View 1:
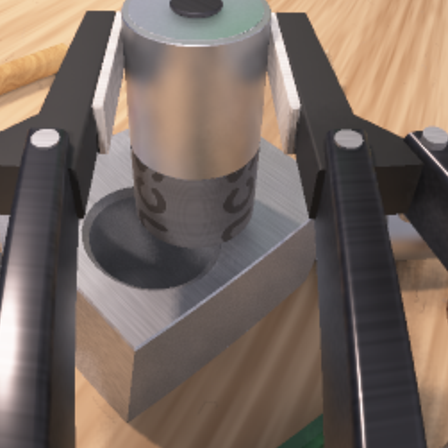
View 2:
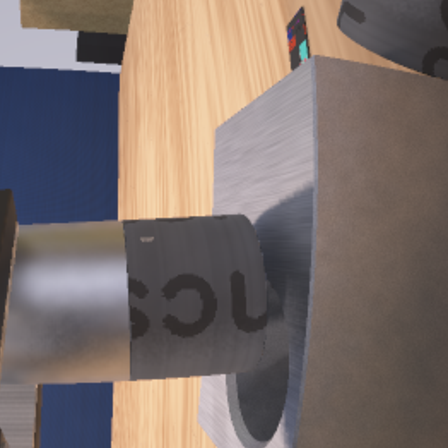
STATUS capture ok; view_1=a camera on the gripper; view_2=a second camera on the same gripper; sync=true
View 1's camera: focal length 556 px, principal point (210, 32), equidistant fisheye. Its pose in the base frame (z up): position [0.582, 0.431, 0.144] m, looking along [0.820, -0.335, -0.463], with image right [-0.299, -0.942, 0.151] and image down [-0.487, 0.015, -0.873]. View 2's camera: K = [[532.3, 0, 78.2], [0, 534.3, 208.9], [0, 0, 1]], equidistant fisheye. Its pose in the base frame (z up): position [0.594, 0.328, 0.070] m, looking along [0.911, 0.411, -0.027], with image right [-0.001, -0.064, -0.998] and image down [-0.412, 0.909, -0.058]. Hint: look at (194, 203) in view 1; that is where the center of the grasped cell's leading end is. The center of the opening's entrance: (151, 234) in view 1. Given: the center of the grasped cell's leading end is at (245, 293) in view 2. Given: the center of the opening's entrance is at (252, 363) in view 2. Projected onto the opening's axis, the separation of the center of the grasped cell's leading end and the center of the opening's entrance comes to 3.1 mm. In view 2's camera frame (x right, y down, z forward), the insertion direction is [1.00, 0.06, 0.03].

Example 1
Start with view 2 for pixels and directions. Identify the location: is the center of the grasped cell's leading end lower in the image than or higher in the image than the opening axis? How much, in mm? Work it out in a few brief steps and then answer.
Leading end at (245, 293), opening at (252, 363)
Gap along the axis ≈ 3.1 mm
Pushed straight in, it lands at (259, 293)
Its miss has a component of 70.8 px toward the top of the picture
Scale that way ≈ 4.72 px/mm
Offset = 70.8 / 4.72 = 15.0 mm
=> higher, 15.0 mm
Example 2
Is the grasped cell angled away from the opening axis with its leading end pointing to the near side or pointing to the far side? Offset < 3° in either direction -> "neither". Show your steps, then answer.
If it were straight, the grasped cell would be seen about 70° from end-on
It's seen about 75° from end-on
Its tail end leans 75 - 70 = 5° to the far side, so its leading end points to the near side
=> near side
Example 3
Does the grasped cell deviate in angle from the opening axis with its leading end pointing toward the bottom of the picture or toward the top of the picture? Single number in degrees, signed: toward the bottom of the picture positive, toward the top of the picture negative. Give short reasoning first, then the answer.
Leading end at (245, 293)
30 mm back along its center line: (102, 301)
If it were straight, that would be at (103, 287)
The difference has a component of 13.2 px toward the bottom of the picture
At about 4.93 px/mm, that's 13.2 / 4.93 = 2.7 mm
Its tail end leans asin(2.7 / 30) = 5° that way, so its leading end points toward the top of the picture
=> -5
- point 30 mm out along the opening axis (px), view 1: (162, 151)
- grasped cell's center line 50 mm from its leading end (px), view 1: (195, 50)
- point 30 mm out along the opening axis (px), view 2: (113, 362)
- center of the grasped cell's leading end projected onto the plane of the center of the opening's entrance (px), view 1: (193, 211)
